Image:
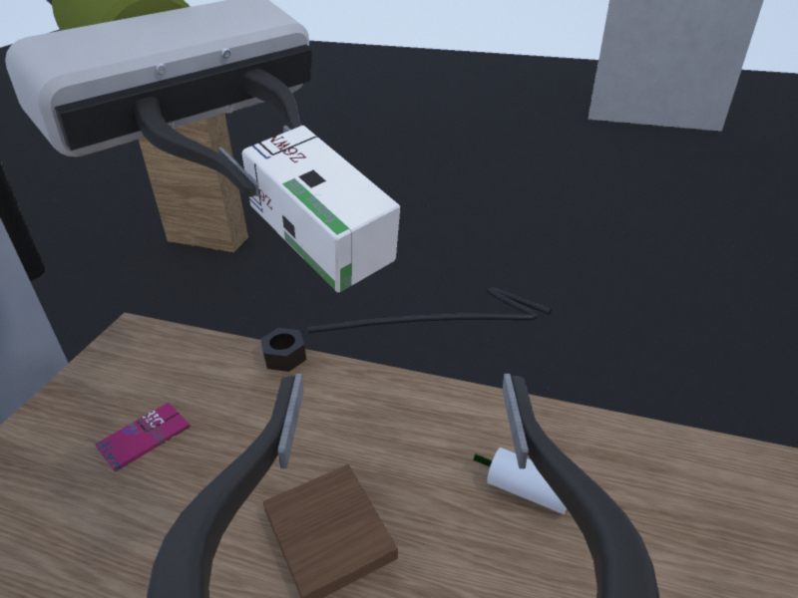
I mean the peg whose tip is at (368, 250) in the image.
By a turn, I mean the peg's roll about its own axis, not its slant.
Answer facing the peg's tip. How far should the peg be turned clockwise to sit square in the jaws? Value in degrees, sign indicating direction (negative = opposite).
5
